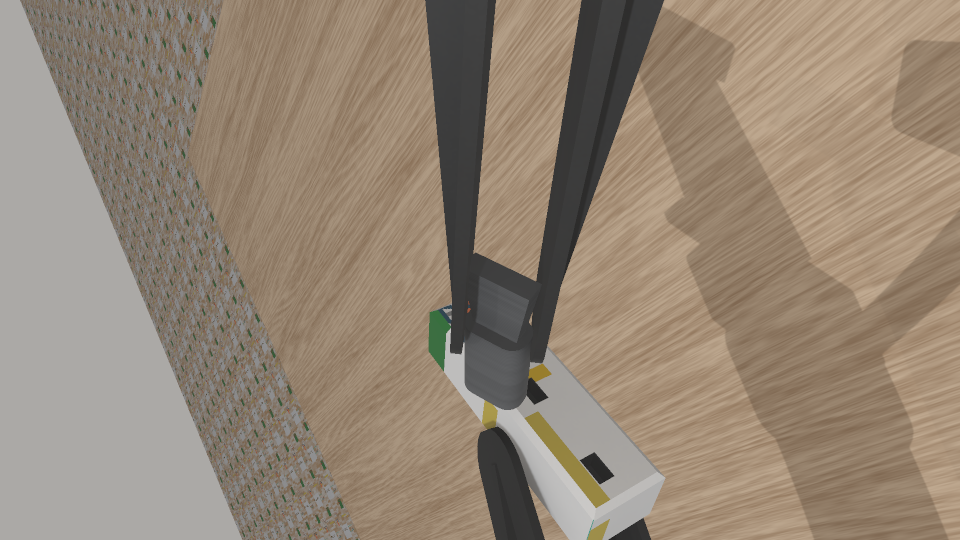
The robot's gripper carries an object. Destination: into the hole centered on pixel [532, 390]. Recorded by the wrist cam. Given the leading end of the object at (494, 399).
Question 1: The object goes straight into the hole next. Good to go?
Not yet. Swing the object's tail end 2° right and 5° to the far side, pivoting on its leading end. Twist it 24° clockwise, as seen from its tail end. Move the object 8 mm right and 6 mm to the far side. Then push it straight in.
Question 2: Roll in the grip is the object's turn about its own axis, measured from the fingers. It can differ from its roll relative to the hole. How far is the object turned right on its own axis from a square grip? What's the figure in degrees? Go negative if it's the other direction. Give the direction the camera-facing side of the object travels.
-28
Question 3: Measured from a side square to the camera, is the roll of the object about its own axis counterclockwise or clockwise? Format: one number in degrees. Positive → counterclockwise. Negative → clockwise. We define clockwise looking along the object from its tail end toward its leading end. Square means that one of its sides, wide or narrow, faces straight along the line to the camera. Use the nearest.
-30
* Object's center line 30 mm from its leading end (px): (499, 310)
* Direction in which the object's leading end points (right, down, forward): [-0.01, 0.68, 0.74]
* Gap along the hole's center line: 3 mm
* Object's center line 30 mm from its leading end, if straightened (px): (508, 302)
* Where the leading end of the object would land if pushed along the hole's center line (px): (493, 406)
